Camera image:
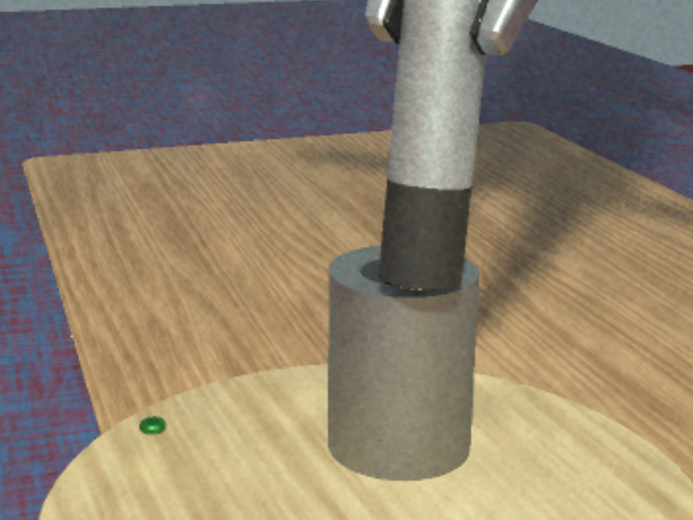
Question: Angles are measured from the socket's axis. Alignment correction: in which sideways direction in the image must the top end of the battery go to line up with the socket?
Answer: Left
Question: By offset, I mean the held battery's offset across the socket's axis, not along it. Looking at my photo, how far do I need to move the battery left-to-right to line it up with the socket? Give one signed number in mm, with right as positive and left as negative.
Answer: -2.9 mm
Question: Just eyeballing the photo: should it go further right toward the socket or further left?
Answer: It should go further left.
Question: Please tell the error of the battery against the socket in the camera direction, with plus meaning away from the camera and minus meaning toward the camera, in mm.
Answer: -12.0 mm
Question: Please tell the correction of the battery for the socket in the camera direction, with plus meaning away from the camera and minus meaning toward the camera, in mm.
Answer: +12.0 mm
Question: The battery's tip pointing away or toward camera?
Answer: toward
